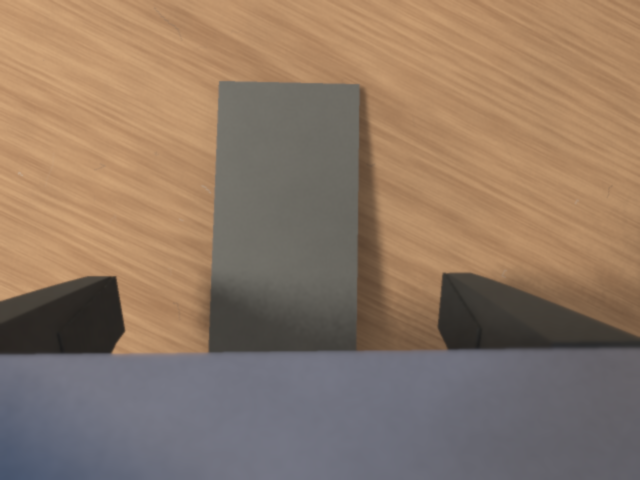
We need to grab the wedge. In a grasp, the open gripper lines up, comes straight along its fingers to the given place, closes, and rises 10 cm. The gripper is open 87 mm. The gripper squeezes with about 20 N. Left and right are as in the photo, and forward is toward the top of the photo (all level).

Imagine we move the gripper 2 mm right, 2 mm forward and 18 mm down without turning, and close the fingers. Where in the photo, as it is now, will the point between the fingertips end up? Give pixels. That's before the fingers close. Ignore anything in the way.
(292, 282)

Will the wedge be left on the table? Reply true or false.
false

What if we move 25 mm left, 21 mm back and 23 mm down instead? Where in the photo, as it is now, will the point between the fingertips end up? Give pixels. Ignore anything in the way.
(209, 351)

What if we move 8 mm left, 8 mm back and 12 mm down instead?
(257, 320)
